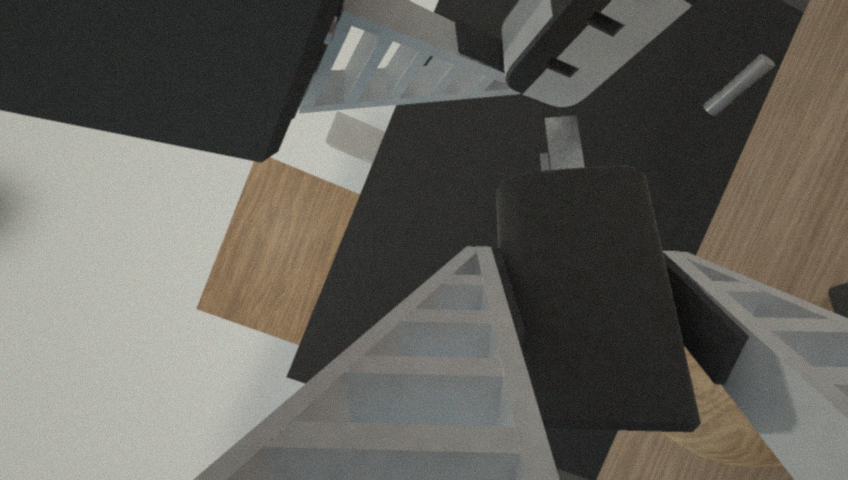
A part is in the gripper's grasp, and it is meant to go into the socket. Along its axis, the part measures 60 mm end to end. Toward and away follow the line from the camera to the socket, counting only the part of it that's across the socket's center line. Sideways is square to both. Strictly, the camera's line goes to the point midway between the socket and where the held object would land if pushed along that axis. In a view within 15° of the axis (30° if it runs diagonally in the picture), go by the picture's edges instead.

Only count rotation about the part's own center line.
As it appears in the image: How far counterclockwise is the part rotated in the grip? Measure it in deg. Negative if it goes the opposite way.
+10
